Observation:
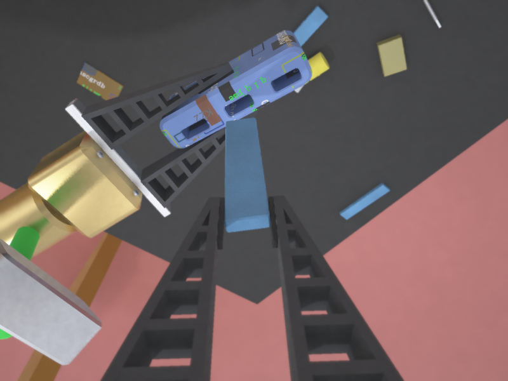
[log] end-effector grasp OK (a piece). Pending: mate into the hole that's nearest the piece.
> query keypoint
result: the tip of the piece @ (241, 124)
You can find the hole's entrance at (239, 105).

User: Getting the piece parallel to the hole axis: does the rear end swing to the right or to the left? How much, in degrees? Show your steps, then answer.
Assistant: Tip at (241, 124)
50 mm back along its center line: (244, 171)
If it were straight, that would be at (242, 171)
The difference has a component of 2.2 px to the right
At about 2.16 px/mm, that's 2.2 / 2.16 = 1.0 mm
Its rear end leans asin(1.0 / 50) = 1° that way, so its tip points to the left
Answer: left, 1 degree
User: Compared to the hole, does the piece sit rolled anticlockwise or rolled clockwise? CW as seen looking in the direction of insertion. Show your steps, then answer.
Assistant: Across its tip, its midline runs from (227, 125) to (255, 122)
Matched to the hole, that would run from (229, 130) to (253, 117)
So it's rolled about 22° clockwise
Answer: clockwise
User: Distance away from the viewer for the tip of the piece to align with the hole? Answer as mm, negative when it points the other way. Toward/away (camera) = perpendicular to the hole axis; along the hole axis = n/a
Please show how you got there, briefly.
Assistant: Tip at (241, 124), hole at (239, 105)
Gap along the axis ≈ 22.7 mm
Pushed straight in, it lands at (240, 108)
Its miss has a component of 2.3 px away from the viewer
Scale that way ≈ 1.52 px/mm
Offset = 2.3 / 1.52 = 1.5 mm
Answer: -1.5
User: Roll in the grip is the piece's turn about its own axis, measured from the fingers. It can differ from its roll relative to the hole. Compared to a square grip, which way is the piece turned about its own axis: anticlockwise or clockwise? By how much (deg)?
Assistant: anticlockwise, 7 degrees
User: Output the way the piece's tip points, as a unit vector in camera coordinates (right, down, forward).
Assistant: [-0.06, -0.59, 0.81]
